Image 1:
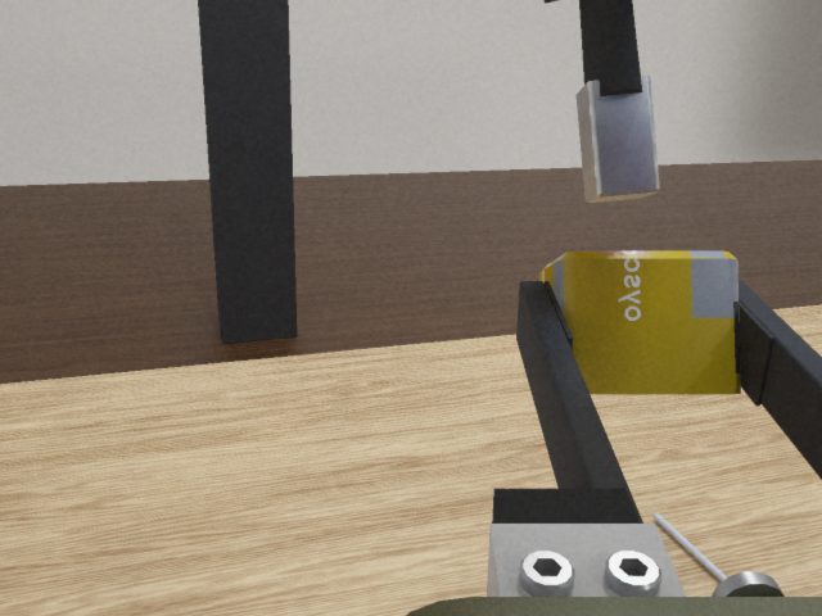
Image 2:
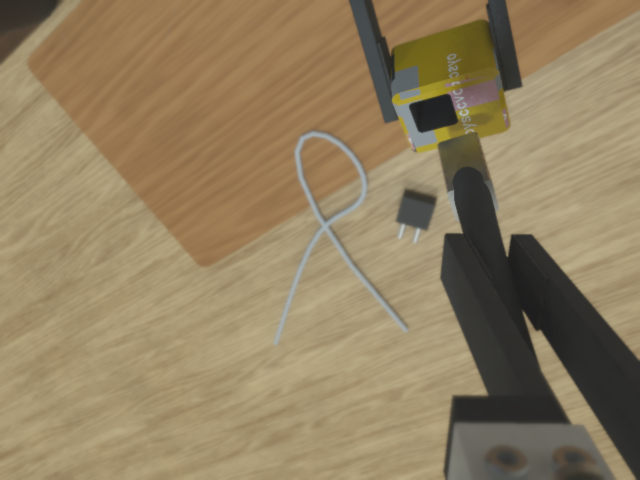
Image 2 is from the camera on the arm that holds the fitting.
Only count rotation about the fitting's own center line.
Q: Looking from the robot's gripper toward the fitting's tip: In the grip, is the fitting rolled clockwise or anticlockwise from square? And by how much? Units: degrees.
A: 23° anticlockwise
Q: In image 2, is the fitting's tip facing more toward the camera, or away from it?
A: away
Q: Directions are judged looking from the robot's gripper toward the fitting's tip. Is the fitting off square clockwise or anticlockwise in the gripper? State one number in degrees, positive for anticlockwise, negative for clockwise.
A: 23
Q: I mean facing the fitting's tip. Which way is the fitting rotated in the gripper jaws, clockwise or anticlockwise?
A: clockwise
